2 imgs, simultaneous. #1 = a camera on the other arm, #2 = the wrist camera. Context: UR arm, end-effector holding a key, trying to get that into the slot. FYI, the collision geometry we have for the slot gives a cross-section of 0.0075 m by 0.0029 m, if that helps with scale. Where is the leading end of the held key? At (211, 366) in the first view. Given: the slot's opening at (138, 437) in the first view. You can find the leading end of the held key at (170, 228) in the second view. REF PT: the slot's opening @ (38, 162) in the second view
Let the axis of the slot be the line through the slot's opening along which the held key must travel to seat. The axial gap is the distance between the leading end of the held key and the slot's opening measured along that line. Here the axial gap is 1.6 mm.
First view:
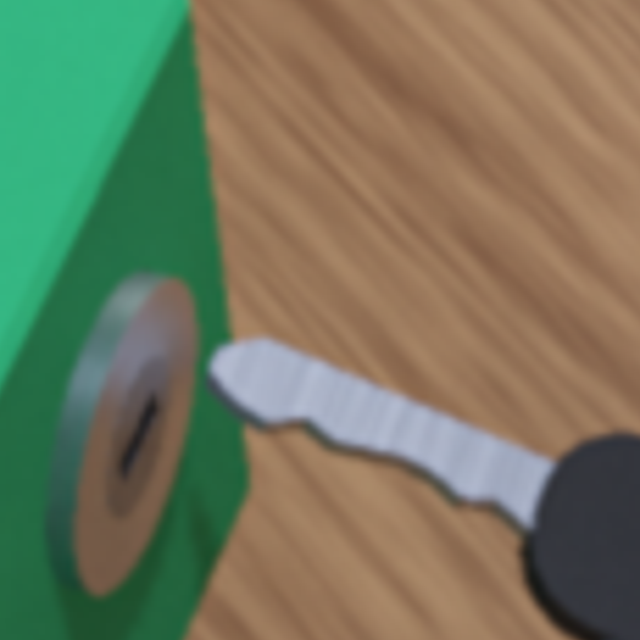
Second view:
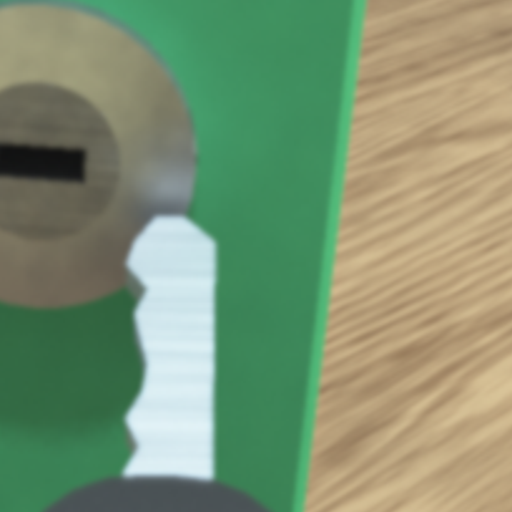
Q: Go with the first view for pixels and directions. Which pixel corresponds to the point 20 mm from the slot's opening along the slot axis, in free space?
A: (384, 500)
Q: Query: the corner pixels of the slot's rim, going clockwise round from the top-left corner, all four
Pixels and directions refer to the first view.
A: (153, 388), (157, 410), (122, 486), (118, 464)
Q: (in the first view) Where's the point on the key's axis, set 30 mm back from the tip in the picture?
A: (555, 513)
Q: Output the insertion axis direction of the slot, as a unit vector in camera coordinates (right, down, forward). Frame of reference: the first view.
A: [-0.96, -0.24, 0.16]
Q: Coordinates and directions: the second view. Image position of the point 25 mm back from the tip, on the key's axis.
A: (161, 459)
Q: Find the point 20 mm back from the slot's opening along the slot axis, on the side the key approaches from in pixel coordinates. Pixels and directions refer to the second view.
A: (11, 258)
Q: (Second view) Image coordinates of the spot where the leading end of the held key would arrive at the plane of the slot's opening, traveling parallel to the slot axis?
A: (170, 221)
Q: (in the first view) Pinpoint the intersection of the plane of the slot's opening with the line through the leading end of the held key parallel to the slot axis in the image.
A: (192, 361)
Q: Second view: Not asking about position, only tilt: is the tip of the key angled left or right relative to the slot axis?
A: Left
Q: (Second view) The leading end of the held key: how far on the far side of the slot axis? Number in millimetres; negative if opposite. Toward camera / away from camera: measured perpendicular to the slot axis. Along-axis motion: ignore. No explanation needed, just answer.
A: 2.8
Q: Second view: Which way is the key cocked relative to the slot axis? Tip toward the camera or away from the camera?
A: Toward
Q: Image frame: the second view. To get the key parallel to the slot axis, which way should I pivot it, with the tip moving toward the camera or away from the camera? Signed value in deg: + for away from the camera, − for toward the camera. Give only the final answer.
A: 19
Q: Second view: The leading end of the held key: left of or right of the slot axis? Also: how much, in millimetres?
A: Right, 11.3 mm
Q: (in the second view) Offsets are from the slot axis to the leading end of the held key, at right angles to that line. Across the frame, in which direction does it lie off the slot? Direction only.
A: right
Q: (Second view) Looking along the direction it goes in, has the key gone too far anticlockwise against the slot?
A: Yes
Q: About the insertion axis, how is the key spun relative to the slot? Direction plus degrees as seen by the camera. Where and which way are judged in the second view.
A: CCW 3°
